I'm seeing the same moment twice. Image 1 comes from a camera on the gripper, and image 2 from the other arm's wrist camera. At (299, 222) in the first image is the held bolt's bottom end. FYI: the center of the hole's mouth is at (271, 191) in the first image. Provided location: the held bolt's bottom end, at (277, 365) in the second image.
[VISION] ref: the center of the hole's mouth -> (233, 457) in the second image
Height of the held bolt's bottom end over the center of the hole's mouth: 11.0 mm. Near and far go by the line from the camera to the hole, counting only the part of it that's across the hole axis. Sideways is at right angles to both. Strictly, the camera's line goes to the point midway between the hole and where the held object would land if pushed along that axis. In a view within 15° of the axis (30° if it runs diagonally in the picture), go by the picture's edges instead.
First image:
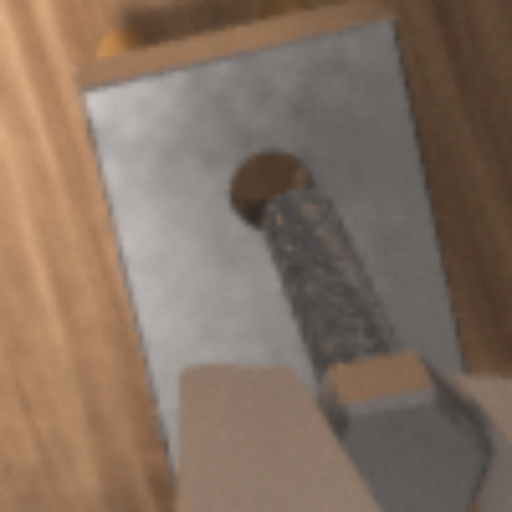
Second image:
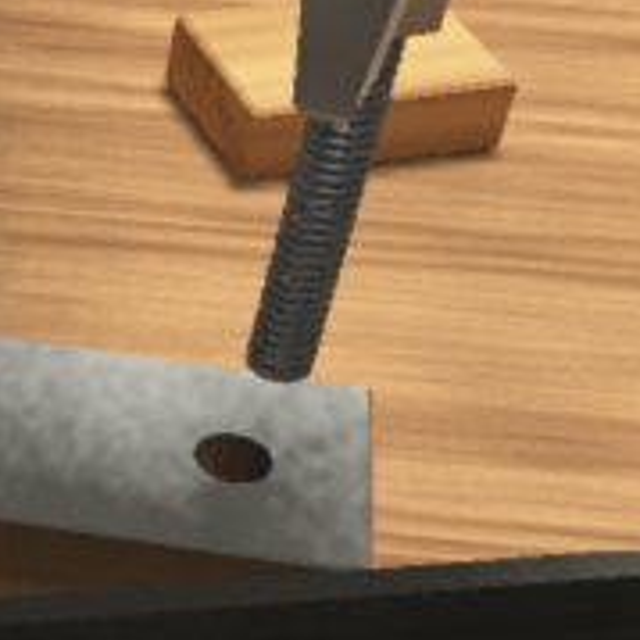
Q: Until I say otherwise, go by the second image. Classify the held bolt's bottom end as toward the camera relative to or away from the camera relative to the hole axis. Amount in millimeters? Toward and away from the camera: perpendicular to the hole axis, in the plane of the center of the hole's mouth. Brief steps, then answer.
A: The second image: tip at (277, 365), hole at (233, 457)
The first image: tip at (299, 222), hole at (271, 191)
Let g be the gap along the axis, d the offset away from the second image's camera, and s the offset to the right in the second image
s ≈ 1.6 mm
In the second image it looks 8.5 mm out along the axis: 0.79 g + 0.62 d = 8.5
In the first image it looks 0.8 mm across the axis (right is positive): -0.93 d + 0.37 s = 0.8
Solving: g = 10.9 mm, d = -0.2 mm
Answer: toward, 0.2 mm

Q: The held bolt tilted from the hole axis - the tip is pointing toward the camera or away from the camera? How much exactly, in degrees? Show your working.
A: If it were straight, the held bolt would be seen about 54° from end-on
It's seen about 57° from end-on
Its tail end leans 57 - 54 = 3° away from the camera, so its tip points toward the camera
Answer: toward, 3°

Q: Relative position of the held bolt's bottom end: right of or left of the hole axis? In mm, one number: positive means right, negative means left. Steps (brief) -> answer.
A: Tip at (277, 365), hole at (233, 457)
Gap along the axis ≈ 11.0 mm
Pushed straight in, it lands at (251, 463)
Its miss has a component of 18.9 px right
Scale that way ≈ 11.56 px/mm
Offset = 18.9 / 11.56 = 1.6 mm
Answer: +1.6
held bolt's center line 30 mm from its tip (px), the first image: (375, 402)
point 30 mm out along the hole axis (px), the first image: (355, 350)
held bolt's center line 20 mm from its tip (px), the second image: (333, 161)
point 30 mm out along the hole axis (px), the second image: (308, 171)
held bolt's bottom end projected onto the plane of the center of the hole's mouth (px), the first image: (272, 172)

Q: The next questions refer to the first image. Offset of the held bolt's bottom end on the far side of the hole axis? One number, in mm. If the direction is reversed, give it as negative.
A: -1.4

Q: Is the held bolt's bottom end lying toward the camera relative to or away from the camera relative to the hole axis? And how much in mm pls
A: toward, 1.4 mm
